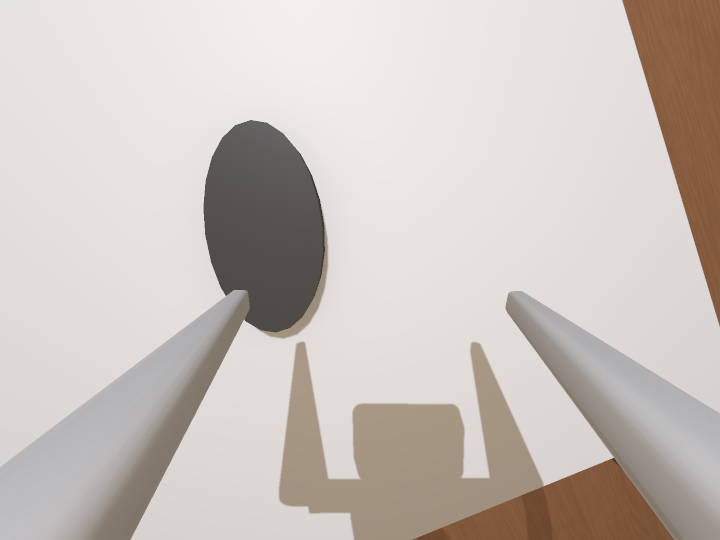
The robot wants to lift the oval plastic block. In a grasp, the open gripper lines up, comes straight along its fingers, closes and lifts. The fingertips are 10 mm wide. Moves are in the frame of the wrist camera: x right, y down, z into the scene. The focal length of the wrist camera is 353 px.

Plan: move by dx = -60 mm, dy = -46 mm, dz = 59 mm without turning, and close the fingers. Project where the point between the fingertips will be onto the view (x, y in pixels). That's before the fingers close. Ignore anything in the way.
(263, 206)

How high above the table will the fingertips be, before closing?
12 mm

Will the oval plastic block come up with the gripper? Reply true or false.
true

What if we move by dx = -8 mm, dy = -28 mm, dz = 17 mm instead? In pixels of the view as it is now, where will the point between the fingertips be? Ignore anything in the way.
(358, 232)

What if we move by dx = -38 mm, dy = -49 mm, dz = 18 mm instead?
(290, 185)

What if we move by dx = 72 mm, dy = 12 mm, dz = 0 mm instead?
(566, 332)

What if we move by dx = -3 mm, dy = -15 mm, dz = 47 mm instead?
(368, 262)
